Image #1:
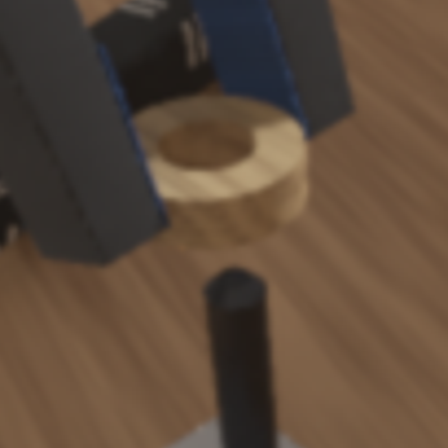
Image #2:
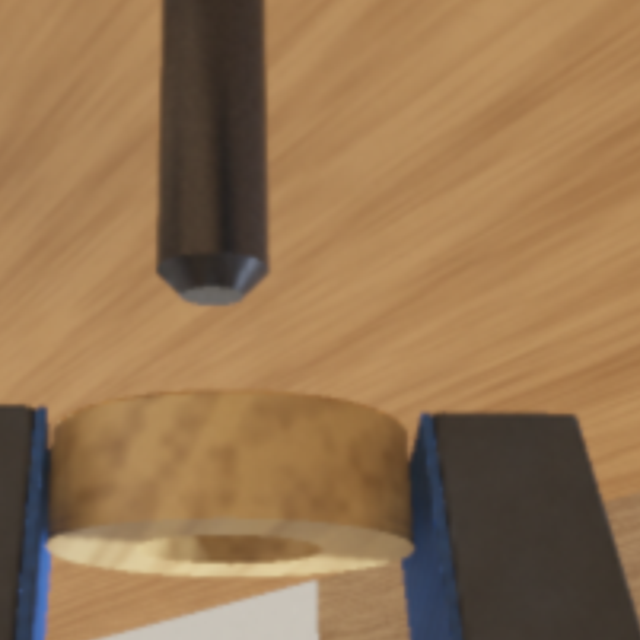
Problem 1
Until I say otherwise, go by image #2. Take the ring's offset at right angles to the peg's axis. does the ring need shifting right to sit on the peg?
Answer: no

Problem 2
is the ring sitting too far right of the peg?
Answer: yes

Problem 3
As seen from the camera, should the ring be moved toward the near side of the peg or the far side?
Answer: far

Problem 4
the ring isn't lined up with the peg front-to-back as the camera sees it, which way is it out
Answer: forward, toward the camera
